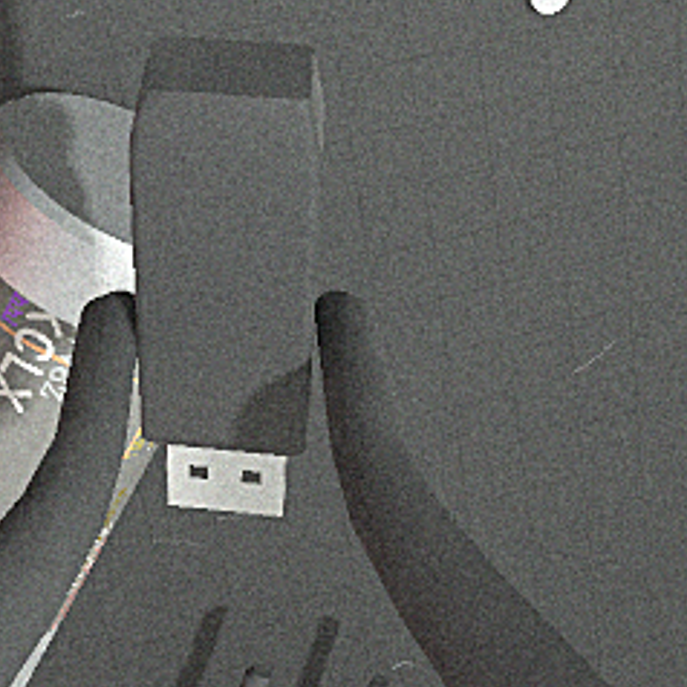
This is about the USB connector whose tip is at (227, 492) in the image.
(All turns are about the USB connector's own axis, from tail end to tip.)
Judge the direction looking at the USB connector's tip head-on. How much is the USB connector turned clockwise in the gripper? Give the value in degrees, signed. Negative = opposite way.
-6
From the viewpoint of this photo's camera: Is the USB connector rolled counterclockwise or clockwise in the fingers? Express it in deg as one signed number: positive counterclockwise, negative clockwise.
-6
